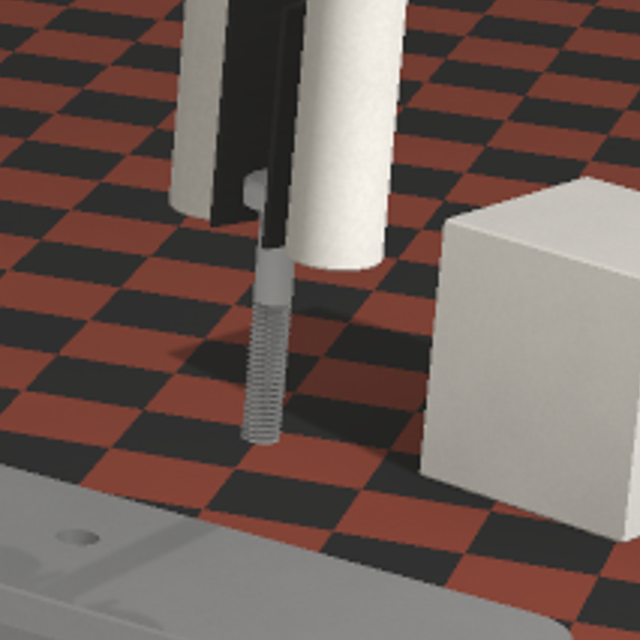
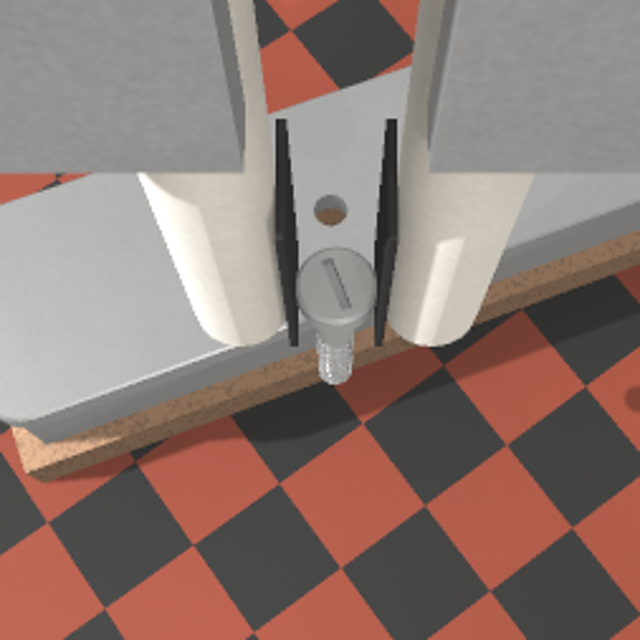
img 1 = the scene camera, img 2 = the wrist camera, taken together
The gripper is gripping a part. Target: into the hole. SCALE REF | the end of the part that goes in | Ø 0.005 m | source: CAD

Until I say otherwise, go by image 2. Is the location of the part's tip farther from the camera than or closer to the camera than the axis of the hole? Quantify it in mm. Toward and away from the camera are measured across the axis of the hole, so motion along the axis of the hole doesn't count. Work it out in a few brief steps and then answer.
Image 2: bottom at (335, 369), hole at (330, 210)
Image 1: bottom at (260, 438), hole at (77, 537)
Let g be the gap along the axis, d the offset away from image 2's camera, and s the offset to the right in image 2
s ≈ 0.5 mm
In image 2 it looks -23.1 mm out along the axis: 0.43 g + 0.9 d = -23.1
In image 1 it looks 14.5 mm out along the axis: 0.94 g - 0.23 d + 0.27 s = 14.5
Solving: g = 8.1 mm, d = -29.5 mm
So: closer, 29.5 mm

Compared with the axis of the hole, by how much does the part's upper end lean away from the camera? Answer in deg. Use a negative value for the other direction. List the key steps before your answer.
Bottom at (335, 369)
30 mm back along its center line: (336, 298)
If it were straight, that would be at (334, 297)
The difference has a component of 0.7 px closer to the camera
At about 7.94 px/mm, that's 0.7 / 7.94 = 0.1 mm
Its upper end leans asin(0.1 / 30) = 0° that way
So: 0

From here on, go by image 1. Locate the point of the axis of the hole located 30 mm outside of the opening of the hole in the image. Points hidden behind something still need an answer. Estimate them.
(95, 309)

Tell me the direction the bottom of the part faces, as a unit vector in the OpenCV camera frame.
[-0.05, 0.96, 0.28]

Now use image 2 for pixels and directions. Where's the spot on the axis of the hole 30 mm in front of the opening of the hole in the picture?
(329, 112)

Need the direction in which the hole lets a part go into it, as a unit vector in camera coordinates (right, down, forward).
[0.00, 0.25, 0.97]

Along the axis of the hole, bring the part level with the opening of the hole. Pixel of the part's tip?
(335, 383)

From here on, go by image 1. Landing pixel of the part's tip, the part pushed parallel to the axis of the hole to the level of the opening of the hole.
(255, 498)
